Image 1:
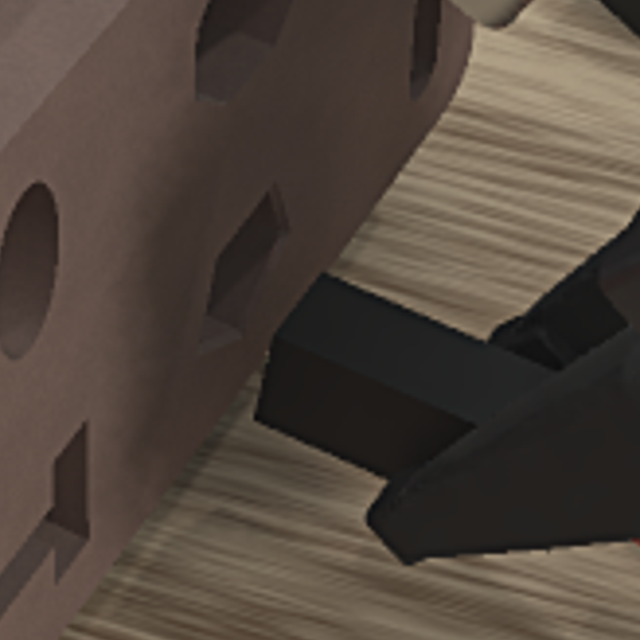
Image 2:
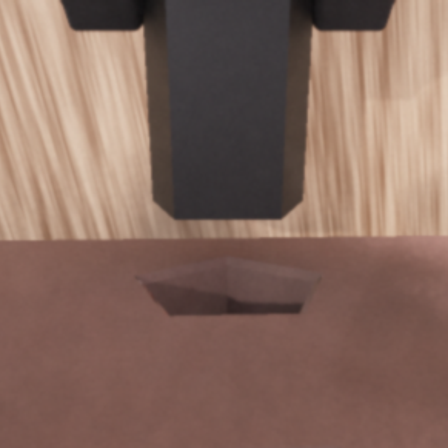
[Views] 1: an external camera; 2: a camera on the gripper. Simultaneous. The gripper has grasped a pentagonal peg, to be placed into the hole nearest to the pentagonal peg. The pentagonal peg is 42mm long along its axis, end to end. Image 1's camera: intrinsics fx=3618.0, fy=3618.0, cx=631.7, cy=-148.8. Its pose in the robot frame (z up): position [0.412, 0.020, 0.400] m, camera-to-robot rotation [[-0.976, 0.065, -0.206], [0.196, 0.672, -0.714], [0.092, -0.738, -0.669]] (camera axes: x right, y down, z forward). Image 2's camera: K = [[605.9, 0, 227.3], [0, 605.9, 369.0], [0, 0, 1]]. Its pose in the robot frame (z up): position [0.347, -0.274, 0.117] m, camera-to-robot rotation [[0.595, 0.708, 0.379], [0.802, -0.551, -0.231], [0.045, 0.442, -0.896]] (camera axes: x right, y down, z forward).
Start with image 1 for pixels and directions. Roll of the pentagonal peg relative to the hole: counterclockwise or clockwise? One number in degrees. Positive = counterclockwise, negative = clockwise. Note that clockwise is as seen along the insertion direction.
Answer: -3
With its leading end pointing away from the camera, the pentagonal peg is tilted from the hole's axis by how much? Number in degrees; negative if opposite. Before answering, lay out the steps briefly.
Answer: If it were straight, the pentagonal peg would be seen about 73° from end-on
It's seen about 73° from end-on
Its tail end leans 73 - 73 = 0°
Final answer: 0
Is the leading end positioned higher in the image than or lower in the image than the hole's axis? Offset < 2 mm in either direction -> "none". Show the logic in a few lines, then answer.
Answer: Leading end at (294, 349), hole at (245, 272)
Gap along the axis ≈ 7.5 mm
Pushed straight in, it lands at (243, 327)
Its miss has a component of 51.1 px down in the image
Scale that way ≈ 7.84 px/mm
Offset = 51.1 / 7.84 = 6.5 mm
Final answer: lower
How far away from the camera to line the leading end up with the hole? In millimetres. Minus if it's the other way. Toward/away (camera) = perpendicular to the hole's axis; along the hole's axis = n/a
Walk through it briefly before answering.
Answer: Image 1: leading end at (294, 349), hole at (245, 272)
Image 2: leading end at (227, 205), hole at (231, 284)
Let g be the gap along the axis, d the offset away from image 1's camera, and s the offset downward in image 1
s ≈ 6.5 mm
In image 1 it looks 9.8 mm out along the axis: 0.95 g + 0.31 d = 9.8
In image 2 it looks -0.5 mm across the axis (right is positive): -0.64 d + 0.77 s = -0.5
Solving: g = 7.5 mm, d = 8.6 mm
Final answer: -8.6
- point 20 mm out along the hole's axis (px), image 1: (383, 332)
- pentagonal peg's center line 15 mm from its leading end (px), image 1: (396, 394)
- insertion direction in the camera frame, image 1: [-0.90, -0.35, 0.26]
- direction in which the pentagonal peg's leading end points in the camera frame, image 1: [-0.90, -0.35, 0.26]
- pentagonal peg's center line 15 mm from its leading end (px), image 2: (227, 81)
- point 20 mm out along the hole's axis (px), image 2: (231, 108)
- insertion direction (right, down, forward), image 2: [0.00, 0.90, 0.44]
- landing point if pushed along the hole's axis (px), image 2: (227, 260)
